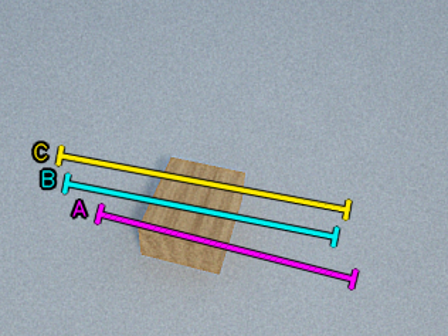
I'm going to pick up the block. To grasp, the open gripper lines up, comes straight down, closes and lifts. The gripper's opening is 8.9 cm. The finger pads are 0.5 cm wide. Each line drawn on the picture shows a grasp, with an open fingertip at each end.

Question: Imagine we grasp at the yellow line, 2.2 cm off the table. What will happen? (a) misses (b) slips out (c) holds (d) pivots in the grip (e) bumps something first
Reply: a
